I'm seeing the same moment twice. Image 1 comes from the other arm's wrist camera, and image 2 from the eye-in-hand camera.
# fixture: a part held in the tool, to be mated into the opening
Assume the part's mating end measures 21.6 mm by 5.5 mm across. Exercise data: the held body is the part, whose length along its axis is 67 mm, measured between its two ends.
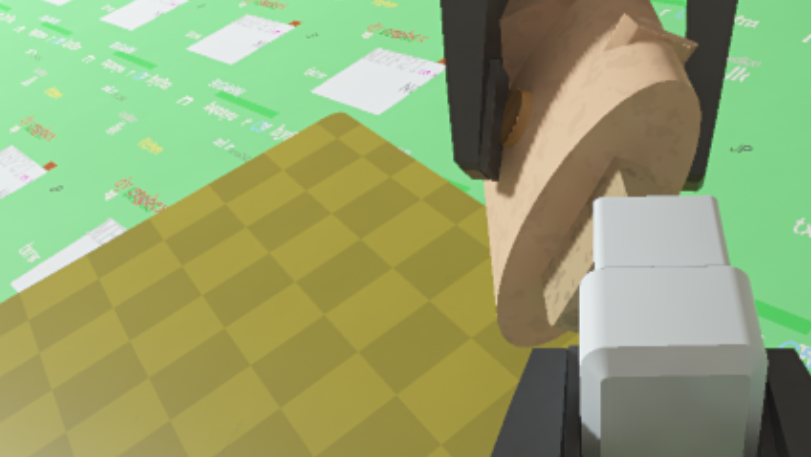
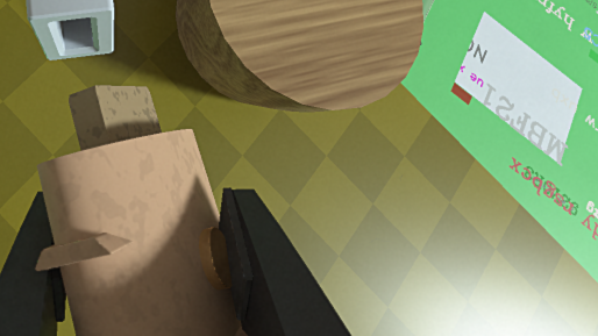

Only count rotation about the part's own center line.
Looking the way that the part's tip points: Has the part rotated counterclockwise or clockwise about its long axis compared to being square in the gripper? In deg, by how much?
counterclockwise, 28°
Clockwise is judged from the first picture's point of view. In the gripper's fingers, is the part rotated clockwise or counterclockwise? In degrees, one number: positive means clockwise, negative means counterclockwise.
+28
